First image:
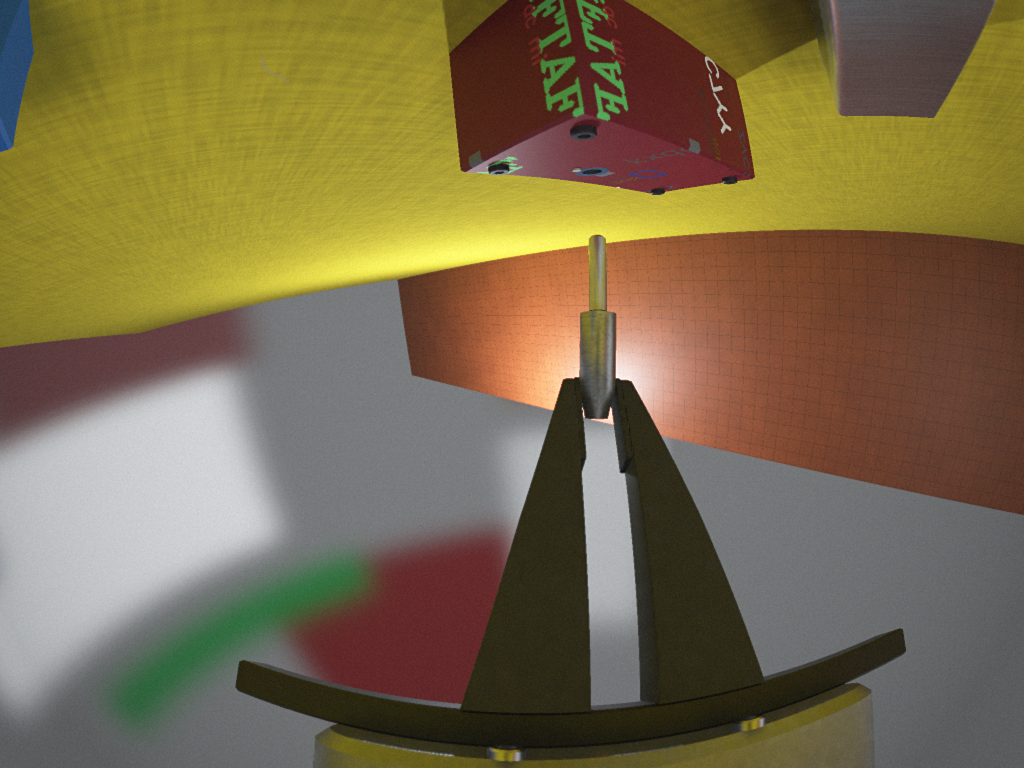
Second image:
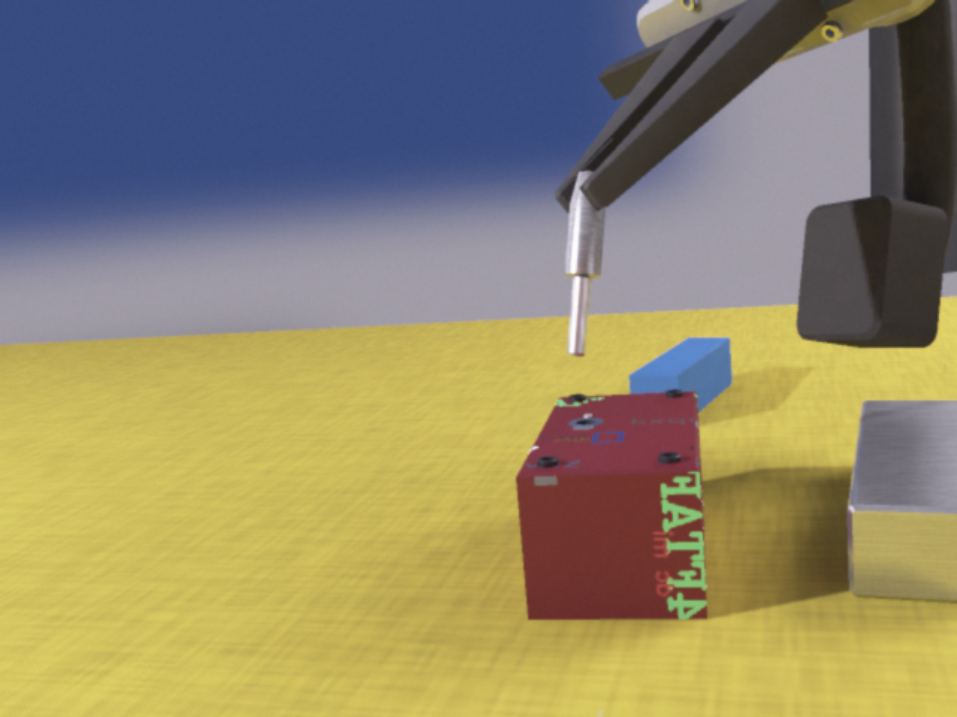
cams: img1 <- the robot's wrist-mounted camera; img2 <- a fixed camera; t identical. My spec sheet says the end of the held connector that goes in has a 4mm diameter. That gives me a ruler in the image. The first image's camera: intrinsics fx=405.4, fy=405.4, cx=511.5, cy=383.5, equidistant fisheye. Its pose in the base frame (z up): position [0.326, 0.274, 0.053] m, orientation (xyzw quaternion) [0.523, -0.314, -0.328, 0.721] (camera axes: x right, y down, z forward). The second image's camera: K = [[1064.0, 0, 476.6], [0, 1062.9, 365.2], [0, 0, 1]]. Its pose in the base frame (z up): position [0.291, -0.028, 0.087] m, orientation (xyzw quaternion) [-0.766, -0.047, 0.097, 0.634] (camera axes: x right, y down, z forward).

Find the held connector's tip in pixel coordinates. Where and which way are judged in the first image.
(597, 236)

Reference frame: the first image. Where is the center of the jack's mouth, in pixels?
(592, 171)

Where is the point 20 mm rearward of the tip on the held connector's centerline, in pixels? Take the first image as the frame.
(598, 322)

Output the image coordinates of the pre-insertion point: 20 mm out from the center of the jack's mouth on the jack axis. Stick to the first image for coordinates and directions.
(601, 257)

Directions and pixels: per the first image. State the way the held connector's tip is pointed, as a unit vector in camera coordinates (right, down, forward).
[0.02, -1.00, -0.01]

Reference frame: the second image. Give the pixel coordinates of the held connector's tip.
(576, 356)

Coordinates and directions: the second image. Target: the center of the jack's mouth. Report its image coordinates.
(586, 422)

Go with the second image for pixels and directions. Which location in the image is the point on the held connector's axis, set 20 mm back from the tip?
(583, 266)

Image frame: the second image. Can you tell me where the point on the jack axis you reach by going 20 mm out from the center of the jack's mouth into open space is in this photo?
(579, 334)

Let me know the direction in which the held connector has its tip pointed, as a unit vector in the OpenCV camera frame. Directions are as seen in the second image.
[-0.08, 1.00, -0.04]

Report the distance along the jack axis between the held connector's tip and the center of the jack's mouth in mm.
15 mm

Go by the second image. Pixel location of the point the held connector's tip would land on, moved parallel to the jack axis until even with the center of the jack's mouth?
(581, 422)

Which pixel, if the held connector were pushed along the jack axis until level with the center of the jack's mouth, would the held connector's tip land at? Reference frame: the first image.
(589, 172)

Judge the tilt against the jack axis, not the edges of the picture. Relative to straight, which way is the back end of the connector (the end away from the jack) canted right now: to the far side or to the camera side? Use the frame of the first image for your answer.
Camera side

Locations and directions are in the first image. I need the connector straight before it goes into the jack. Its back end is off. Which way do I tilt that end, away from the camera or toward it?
Away from the camera.

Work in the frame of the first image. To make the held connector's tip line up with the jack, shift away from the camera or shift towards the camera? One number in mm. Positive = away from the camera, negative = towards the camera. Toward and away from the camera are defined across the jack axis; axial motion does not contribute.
-1

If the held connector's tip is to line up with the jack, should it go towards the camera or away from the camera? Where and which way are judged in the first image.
towards

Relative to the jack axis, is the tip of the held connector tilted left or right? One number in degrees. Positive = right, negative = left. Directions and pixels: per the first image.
4

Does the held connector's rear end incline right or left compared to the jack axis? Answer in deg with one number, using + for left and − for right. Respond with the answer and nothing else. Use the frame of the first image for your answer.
4
